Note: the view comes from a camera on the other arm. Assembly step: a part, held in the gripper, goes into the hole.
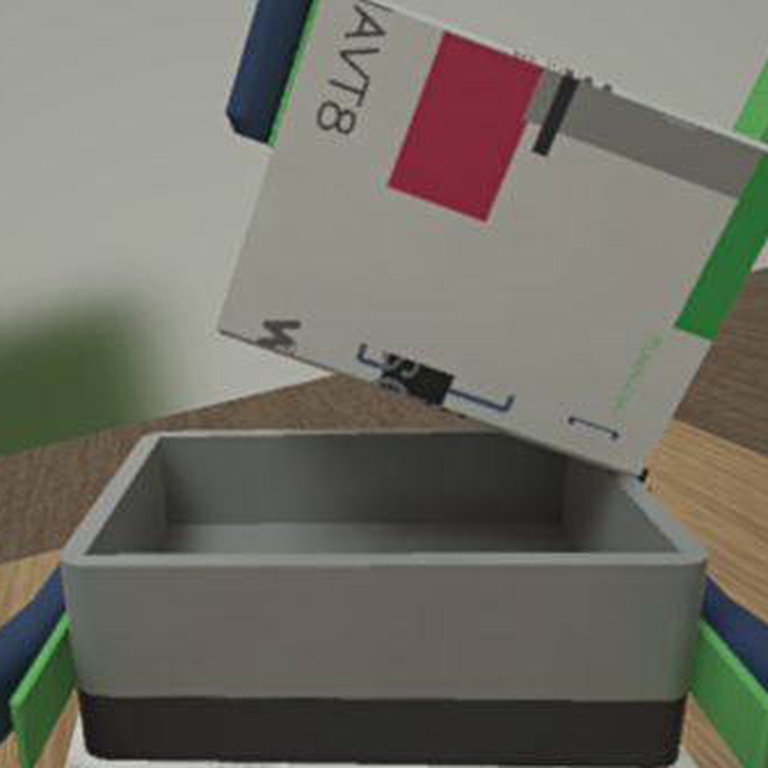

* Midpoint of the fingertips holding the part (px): [477, 221]
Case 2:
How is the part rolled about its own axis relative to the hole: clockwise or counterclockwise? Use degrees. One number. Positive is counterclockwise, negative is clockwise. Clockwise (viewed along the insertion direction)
0.9
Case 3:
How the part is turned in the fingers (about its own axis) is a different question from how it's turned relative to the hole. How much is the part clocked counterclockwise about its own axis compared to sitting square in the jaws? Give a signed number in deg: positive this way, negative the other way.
-4.6
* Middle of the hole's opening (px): [366, 482]
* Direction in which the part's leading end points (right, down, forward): [-0.32, 0.87, 0.36]
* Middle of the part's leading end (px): [413, 371]
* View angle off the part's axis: 79.5°
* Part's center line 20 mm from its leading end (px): [469, 235]
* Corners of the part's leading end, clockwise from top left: [244, 289], [556, 399], [630, 476], [220, 334]
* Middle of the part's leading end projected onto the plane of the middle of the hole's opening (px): [412, 441]
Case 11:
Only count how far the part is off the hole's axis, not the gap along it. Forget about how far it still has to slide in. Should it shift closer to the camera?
Yes
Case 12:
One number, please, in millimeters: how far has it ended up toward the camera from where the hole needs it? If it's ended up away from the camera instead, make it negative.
-18.5 mm
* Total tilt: 20.9°
